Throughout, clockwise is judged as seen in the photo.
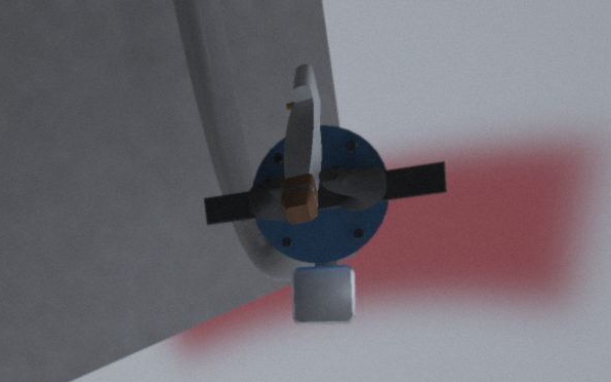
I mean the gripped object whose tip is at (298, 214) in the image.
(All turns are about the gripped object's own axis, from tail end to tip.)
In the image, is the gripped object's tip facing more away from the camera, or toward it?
Toward

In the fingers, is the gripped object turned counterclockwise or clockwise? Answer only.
Counterclockwise
